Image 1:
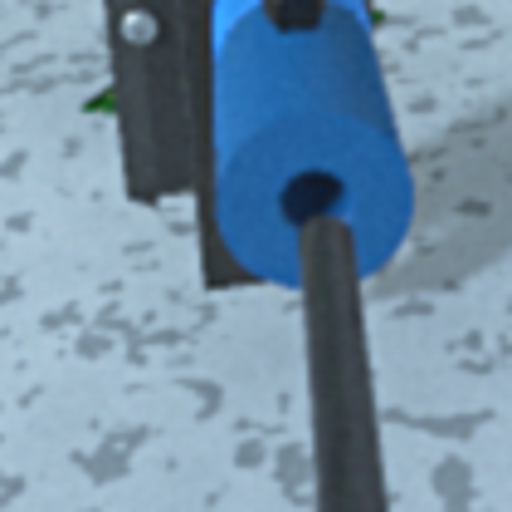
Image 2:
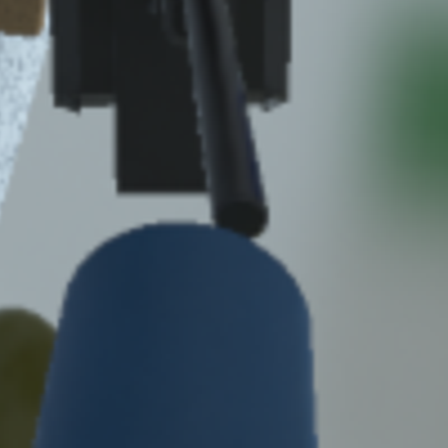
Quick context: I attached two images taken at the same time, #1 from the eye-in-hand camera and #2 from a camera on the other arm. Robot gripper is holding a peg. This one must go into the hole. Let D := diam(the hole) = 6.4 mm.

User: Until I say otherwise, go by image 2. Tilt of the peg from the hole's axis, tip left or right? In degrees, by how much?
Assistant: 6.0° right
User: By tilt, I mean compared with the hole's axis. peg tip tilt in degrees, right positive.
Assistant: 6.0
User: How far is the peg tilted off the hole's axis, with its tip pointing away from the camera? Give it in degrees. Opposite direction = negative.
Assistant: -1.4
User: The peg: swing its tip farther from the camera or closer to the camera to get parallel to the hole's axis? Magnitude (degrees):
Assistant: 1.4° farther
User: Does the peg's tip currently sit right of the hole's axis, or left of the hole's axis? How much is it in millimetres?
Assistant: 4.0 mm right
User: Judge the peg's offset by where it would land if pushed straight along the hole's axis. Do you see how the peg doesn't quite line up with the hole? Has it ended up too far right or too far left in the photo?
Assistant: It's ended up too far right.
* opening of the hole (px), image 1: (315, 204)
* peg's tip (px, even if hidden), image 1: (325, 237)
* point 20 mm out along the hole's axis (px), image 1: (332, 319)
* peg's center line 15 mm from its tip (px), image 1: (337, 352)
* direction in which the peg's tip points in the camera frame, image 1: [-0.01, -0.43, 0.90]
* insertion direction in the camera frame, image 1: [-0.02, -0.34, 0.94]
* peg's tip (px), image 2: (240, 220)
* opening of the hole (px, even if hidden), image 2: (185, 326)
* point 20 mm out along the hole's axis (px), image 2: (196, 178)
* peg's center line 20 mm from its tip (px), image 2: (221, 104)
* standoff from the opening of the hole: 13.7 mm
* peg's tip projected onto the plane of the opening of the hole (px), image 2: (238, 327)
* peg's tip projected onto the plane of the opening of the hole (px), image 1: (315, 165)
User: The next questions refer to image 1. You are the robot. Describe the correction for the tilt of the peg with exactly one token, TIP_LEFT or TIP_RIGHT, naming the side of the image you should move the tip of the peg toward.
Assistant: TIP_LEFT
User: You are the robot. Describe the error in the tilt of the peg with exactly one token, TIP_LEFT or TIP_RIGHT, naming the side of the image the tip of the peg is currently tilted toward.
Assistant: TIP_RIGHT
